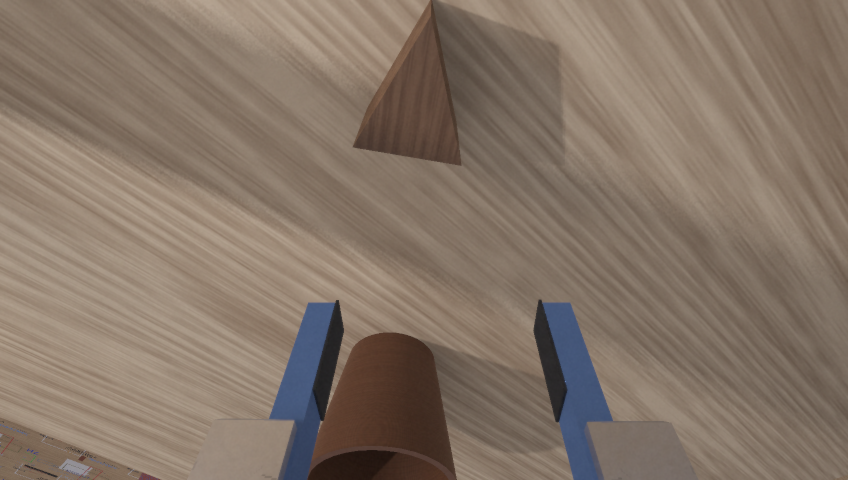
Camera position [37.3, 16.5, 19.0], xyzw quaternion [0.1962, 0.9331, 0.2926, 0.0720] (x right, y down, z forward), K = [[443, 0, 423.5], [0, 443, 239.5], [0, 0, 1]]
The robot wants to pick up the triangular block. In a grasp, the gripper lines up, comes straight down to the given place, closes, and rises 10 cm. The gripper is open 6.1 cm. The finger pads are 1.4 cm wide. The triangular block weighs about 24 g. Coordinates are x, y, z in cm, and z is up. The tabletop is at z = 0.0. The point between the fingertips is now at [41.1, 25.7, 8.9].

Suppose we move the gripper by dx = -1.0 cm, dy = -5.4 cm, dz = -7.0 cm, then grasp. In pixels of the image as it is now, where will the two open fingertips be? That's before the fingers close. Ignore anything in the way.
[323, 81] and [485, 78]

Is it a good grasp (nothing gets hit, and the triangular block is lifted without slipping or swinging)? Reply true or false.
true

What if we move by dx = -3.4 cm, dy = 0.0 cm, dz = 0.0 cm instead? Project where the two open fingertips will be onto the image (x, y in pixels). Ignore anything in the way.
[439, 283] and [647, 282]

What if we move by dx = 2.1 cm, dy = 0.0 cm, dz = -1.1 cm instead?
[294, 311] and [470, 311]

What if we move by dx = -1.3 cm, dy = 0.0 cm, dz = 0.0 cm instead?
[378, 303] and [577, 303]

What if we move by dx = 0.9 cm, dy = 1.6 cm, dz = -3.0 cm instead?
[355, 294] and [510, 293]

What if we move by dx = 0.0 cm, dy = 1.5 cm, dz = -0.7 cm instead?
[367, 329] and [544, 329]

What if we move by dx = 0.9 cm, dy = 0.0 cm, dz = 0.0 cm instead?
[316, 323] and [507, 323]

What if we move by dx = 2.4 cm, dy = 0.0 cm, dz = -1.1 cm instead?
[286, 312] and [460, 312]

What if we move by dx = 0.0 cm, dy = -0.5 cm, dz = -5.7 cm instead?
[359, 209] and [506, 208]
